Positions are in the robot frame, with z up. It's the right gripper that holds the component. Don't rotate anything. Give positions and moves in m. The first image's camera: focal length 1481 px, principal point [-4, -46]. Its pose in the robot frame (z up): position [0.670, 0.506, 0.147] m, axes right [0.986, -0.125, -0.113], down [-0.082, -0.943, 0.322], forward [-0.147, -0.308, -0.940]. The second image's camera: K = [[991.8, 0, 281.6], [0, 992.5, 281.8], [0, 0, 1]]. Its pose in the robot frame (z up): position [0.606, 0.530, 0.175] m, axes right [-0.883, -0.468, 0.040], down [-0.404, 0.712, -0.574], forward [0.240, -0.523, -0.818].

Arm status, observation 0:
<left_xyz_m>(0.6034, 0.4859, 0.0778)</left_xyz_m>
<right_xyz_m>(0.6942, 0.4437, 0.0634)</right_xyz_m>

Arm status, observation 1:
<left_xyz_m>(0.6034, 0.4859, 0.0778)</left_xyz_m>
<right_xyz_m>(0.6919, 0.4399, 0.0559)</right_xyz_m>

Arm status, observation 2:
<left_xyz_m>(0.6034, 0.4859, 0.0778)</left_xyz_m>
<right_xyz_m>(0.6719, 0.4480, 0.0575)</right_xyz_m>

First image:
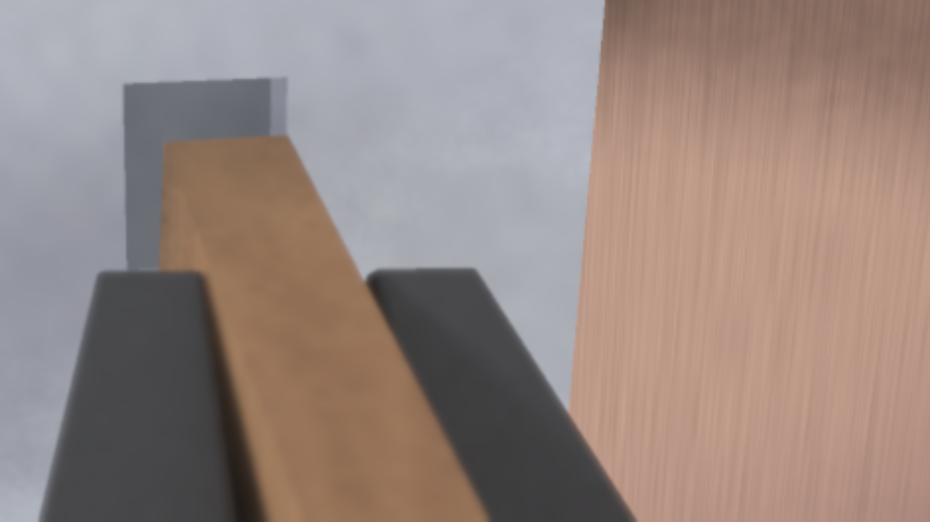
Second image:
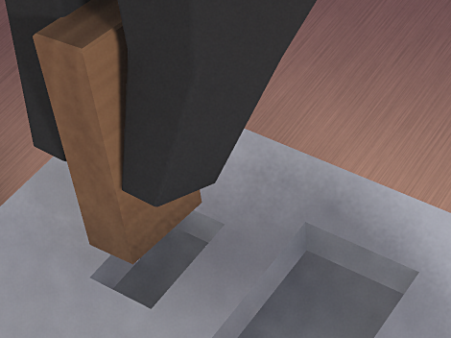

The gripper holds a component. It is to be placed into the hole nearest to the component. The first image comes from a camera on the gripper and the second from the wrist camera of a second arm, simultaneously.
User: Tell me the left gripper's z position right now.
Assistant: 0.0778
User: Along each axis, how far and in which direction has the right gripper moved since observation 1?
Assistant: (-0.0200, 0.0081, 0.0016)
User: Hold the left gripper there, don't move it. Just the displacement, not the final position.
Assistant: (0.0000, 0.0000, 0.0000)
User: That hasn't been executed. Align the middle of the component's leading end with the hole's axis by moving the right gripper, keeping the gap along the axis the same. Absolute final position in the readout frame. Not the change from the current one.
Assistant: (0.6717, 0.4469, 0.0575)
